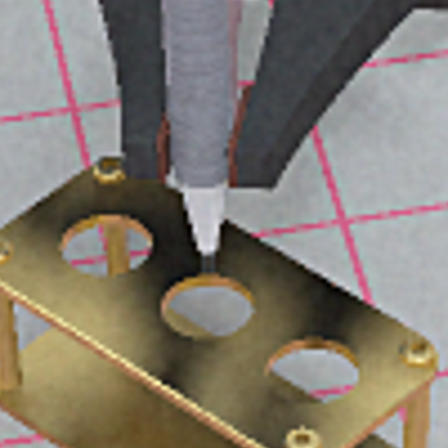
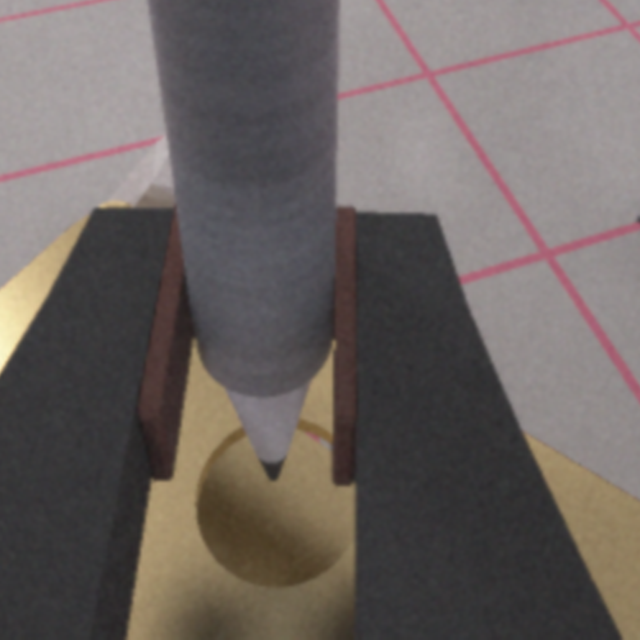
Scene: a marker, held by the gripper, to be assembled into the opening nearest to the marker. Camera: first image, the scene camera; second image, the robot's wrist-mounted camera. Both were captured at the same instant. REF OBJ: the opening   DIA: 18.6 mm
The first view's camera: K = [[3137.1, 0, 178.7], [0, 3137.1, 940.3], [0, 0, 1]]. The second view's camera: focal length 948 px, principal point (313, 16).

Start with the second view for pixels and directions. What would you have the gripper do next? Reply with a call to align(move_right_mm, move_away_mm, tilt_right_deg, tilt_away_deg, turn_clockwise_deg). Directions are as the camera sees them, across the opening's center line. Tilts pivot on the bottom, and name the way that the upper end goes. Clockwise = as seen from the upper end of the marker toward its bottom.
align(0.5, 1.4, 0, 0, 0)
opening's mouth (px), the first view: (207, 306)
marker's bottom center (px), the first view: (208, 272)
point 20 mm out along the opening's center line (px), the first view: (203, 229)
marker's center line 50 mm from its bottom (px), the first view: (198, 66)
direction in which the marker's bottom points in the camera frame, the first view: [0.05, 0.60, 0.80]
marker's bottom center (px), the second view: (273, 475)
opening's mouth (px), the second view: (279, 496)
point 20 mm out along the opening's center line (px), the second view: (273, 400)
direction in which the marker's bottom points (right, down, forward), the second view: [0.00, 0.78, 0.62]
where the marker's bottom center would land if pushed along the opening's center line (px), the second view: (275, 509)
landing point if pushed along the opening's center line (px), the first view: (210, 302)
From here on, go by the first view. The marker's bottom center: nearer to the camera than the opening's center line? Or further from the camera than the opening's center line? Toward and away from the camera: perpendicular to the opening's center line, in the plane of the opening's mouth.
further
